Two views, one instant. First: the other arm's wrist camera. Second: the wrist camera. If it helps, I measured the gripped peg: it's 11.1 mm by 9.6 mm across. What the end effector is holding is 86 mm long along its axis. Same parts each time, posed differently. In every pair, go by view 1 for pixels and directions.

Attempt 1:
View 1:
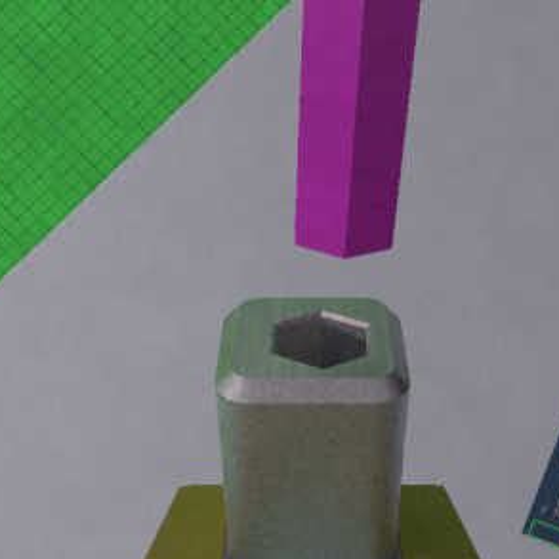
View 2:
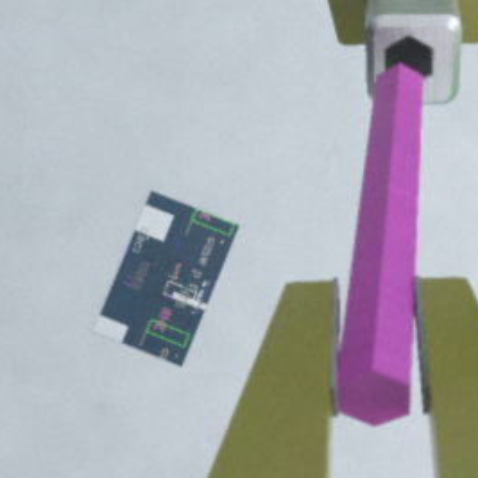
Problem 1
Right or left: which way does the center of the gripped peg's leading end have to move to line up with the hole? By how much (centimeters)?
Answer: 0.19 cm left
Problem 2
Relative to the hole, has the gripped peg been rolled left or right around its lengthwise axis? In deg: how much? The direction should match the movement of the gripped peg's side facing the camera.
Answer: 0°
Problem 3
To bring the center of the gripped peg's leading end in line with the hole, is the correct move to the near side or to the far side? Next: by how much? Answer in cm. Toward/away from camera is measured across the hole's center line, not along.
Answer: 0.01 cm to the near side
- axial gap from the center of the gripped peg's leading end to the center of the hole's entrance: 1.18 cm

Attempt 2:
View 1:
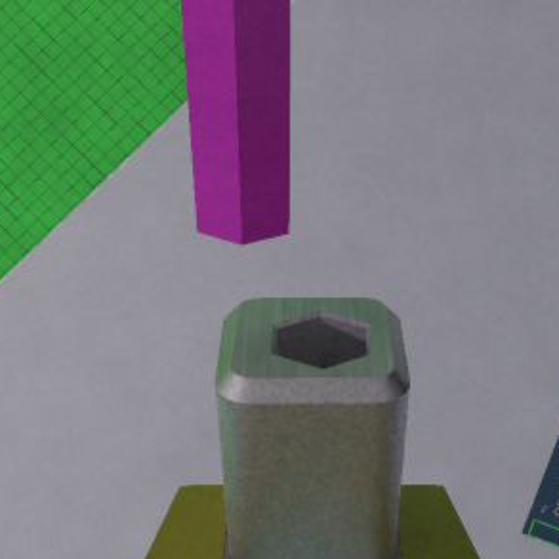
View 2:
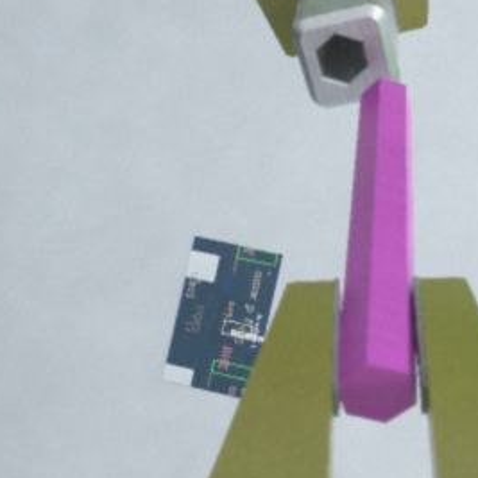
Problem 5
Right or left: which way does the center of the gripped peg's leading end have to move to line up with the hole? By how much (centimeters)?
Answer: 0.81 cm right
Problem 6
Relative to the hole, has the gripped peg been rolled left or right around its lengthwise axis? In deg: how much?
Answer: 0°
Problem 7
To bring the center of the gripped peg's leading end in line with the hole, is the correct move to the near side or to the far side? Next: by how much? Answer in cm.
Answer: 0.66 cm to the near side
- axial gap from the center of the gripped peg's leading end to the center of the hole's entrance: 1.06 cm

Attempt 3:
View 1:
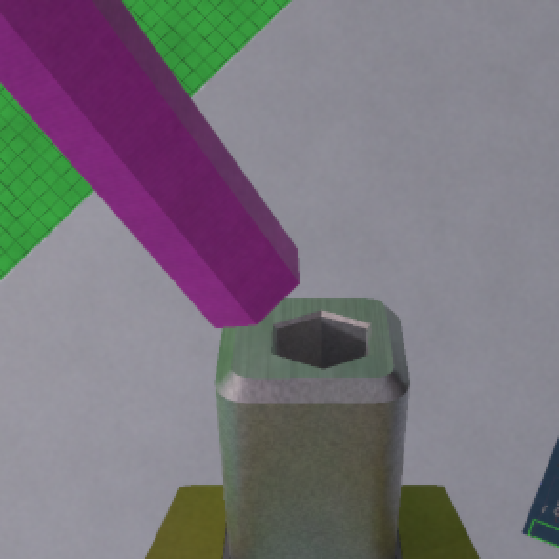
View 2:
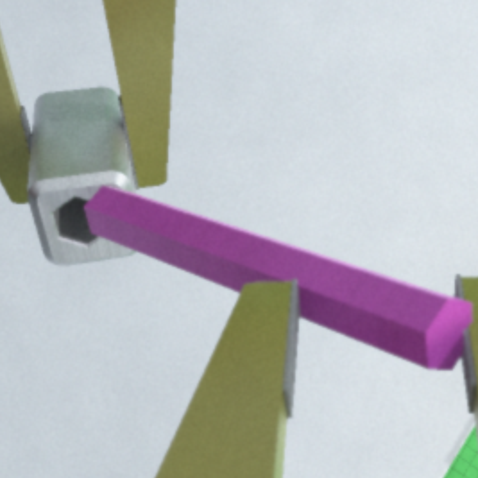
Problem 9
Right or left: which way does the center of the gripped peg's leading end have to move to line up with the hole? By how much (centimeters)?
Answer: 0.67 cm right
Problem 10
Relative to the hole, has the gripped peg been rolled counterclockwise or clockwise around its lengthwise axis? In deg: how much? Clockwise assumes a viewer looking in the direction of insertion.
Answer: 0°
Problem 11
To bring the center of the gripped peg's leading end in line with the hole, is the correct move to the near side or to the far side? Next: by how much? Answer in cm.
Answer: 0.65 cm to the far side
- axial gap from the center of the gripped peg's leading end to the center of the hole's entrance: 0.93 cm

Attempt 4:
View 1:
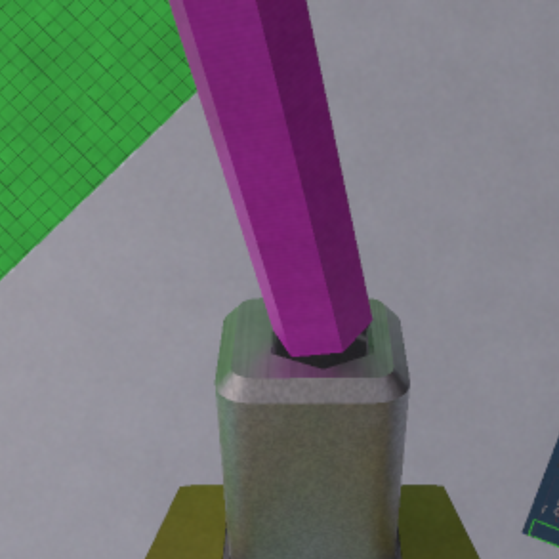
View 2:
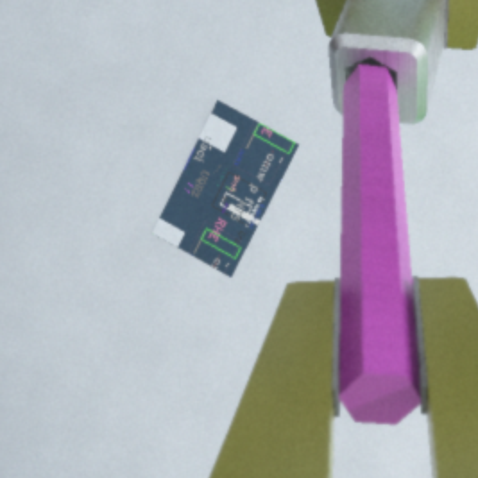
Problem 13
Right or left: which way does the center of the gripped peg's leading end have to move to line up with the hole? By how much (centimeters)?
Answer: 0.00 cm
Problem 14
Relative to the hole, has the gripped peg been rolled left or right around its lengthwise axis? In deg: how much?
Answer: 22° right
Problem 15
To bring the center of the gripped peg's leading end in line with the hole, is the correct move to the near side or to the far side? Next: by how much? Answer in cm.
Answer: 0.01 cm to the near side
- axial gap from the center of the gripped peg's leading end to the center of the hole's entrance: 0.15 cm

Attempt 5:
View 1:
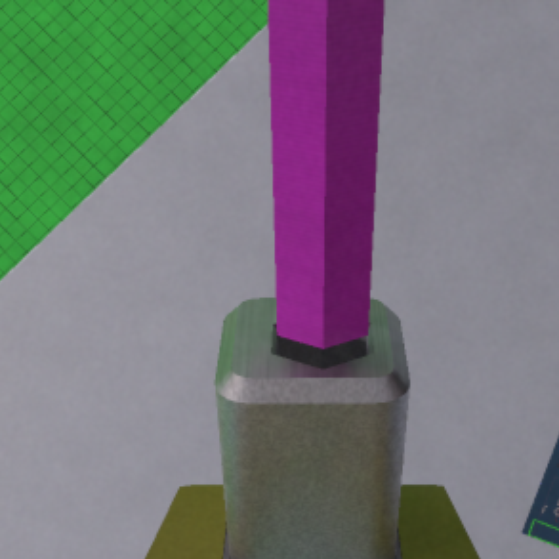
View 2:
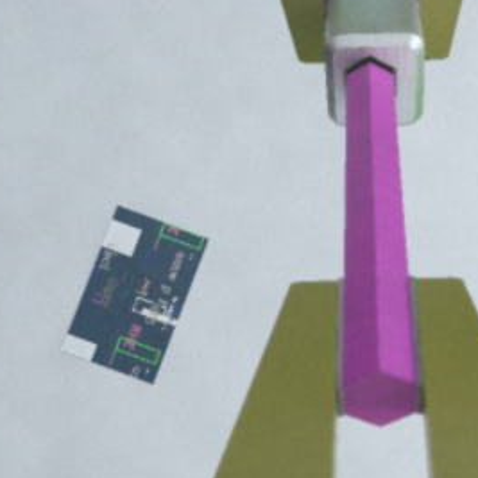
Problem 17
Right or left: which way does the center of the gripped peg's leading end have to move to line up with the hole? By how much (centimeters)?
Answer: 0.00 cm
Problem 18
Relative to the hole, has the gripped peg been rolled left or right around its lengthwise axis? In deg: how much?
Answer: 0°
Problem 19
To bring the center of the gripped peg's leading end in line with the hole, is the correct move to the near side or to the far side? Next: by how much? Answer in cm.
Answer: 0.00 cm
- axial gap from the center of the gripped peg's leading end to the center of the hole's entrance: 0.20 cm

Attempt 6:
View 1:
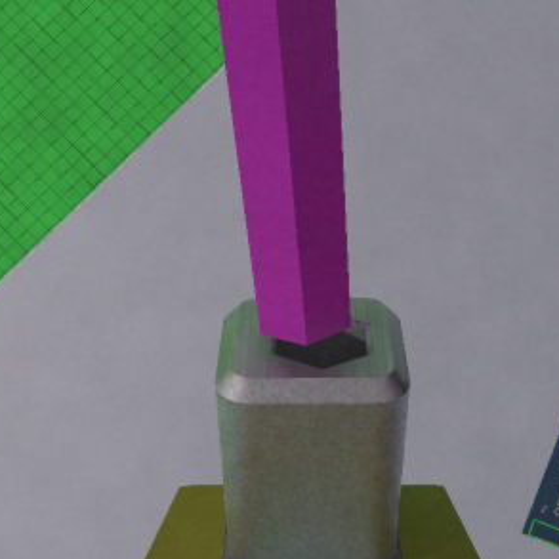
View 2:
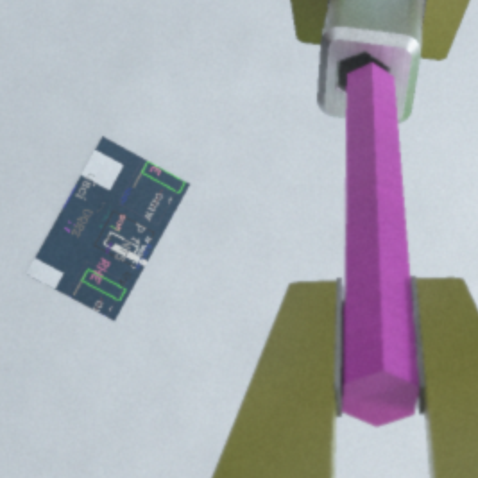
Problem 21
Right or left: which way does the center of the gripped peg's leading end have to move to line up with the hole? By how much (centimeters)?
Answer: 0.19 cm right
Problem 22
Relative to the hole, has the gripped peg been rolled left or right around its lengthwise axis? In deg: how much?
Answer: 2° right
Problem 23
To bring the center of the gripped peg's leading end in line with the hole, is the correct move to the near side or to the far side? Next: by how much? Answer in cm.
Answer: 0.05 cm to the near side
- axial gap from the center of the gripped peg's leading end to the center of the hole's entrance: 0.23 cm
